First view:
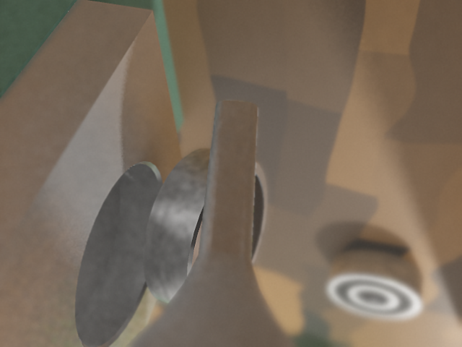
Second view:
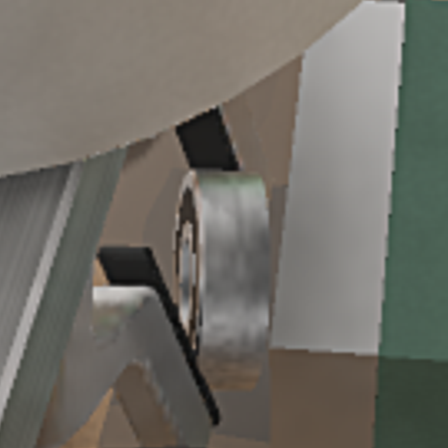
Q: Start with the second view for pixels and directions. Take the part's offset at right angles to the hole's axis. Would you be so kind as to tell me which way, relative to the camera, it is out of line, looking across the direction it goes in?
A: Away from the camera
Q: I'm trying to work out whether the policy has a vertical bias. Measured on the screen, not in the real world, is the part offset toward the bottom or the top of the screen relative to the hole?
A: Bottom
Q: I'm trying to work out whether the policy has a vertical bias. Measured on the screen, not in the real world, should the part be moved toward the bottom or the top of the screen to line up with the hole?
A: Top
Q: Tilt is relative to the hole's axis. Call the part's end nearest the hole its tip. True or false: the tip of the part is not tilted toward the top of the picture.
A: False
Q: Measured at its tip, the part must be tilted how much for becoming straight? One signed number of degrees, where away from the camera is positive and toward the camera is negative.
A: -13°
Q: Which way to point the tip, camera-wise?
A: Toward the camera.
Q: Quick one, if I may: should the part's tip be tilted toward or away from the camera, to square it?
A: Toward
